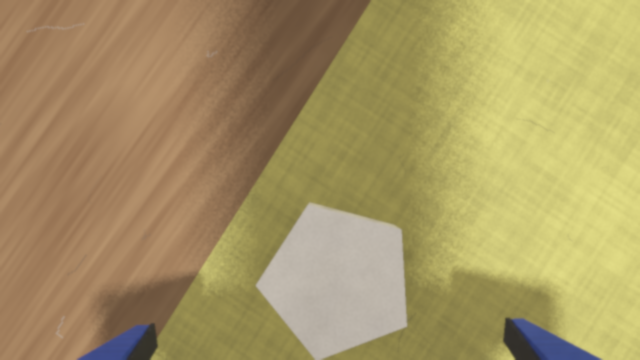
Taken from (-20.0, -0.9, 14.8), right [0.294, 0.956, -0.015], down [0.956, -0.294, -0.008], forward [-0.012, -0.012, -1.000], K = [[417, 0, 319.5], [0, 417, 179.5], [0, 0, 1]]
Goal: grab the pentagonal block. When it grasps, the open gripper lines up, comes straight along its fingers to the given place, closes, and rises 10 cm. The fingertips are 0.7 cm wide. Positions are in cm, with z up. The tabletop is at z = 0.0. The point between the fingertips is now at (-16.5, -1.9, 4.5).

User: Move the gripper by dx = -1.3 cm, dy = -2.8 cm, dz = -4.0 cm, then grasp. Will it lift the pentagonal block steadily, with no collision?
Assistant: No.
